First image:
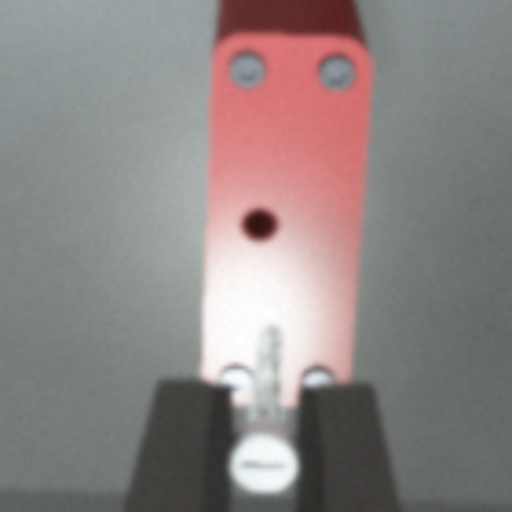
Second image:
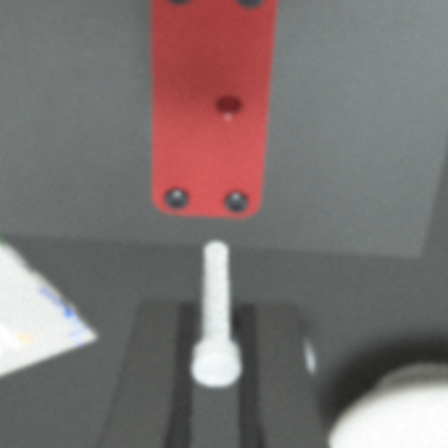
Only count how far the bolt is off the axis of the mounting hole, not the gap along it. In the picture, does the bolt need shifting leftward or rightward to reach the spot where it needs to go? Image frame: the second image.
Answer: It needs shifting rightward.
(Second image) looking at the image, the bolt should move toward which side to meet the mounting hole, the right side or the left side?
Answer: the right side
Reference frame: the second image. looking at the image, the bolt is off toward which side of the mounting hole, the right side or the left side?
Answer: the left side
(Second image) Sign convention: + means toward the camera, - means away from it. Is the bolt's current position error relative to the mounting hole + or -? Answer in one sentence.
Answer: The error is -.
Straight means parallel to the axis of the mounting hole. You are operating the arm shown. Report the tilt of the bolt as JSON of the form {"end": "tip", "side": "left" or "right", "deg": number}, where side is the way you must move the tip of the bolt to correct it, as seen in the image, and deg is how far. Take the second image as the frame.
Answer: {"end": "tip", "side": "right", "deg": 2.4}
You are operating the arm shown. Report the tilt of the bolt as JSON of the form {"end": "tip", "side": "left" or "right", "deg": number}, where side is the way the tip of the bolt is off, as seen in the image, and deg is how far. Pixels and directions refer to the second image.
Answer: {"end": "tip", "side": "left", "deg": 2.4}
